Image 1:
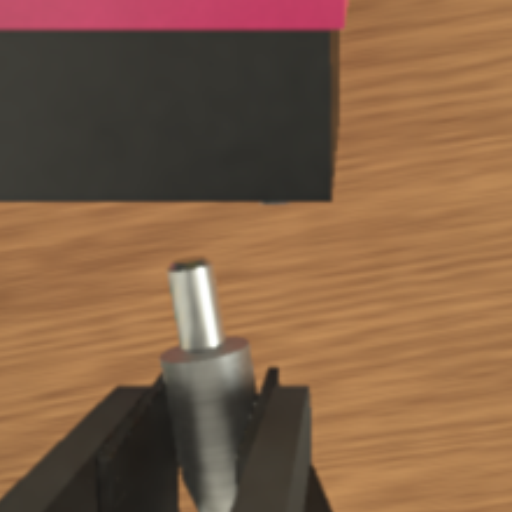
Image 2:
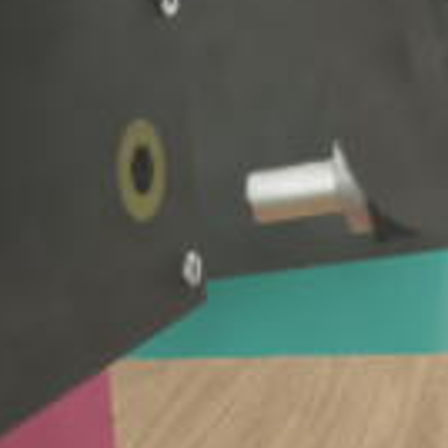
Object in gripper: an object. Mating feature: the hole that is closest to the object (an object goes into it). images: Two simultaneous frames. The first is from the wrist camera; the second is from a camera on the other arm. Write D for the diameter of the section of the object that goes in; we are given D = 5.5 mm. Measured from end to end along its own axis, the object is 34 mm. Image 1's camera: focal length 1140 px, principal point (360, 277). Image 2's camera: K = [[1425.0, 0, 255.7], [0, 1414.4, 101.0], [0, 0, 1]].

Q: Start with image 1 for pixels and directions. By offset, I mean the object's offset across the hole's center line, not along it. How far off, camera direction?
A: 3 mm too far from the camera.

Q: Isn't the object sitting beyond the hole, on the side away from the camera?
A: Yes

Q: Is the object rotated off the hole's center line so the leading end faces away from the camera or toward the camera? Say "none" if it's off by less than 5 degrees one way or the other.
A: Away

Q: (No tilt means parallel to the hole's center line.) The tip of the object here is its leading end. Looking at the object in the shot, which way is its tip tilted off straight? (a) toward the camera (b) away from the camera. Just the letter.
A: b

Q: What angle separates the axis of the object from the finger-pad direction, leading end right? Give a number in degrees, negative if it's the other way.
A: -8

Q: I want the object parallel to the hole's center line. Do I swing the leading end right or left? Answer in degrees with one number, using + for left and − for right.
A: -7

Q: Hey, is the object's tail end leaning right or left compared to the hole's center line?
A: Right

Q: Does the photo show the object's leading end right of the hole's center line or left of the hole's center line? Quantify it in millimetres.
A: Left, 3 mm

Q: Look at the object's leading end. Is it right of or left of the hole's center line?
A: Left
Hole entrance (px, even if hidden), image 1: (206, 146)
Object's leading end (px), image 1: (188, 259)
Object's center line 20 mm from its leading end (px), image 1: (216, 420)
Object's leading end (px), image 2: (249, 198)
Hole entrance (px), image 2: (141, 170)
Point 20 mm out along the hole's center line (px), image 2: (307, 166)
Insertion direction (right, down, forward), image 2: [-0.93, 0.04, 0.37]
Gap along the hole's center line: 14 mm
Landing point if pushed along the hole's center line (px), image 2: (132, 200)
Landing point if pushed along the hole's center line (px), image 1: (182, 140)
